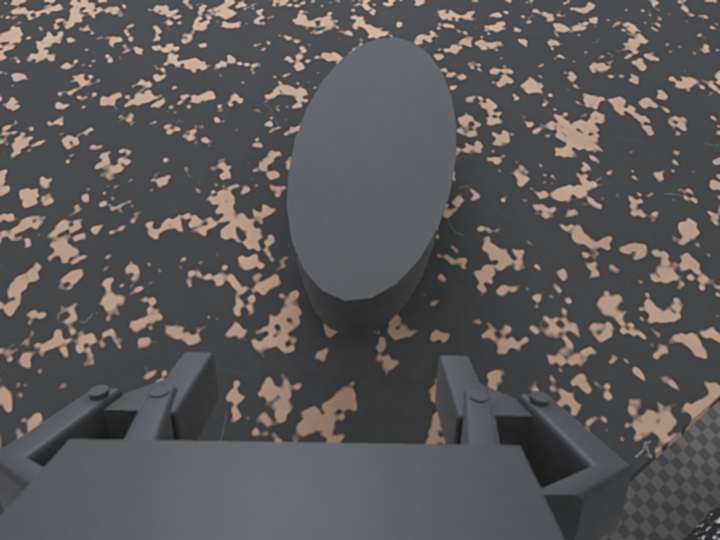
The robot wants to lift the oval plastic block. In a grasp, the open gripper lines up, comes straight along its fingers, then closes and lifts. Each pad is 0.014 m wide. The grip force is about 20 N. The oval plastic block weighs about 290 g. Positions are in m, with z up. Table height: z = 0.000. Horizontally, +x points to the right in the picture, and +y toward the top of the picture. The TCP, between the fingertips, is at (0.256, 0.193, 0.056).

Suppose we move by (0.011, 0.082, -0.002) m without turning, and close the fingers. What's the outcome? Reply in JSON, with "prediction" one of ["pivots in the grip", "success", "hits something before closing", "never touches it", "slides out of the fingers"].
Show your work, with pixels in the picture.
Open fingertips: (276, 163) and (447, 165)
Their height above the table: 0.053 m
Way in: clear.
Between the pads: nothing. They close 0.007 m short of it.
Answer: {"prediction": "never touches it"}

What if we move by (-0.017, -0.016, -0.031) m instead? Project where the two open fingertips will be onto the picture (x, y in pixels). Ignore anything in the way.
(187, 441) and (376, 444)

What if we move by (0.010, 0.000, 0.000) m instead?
(249, 376) and (468, 379)
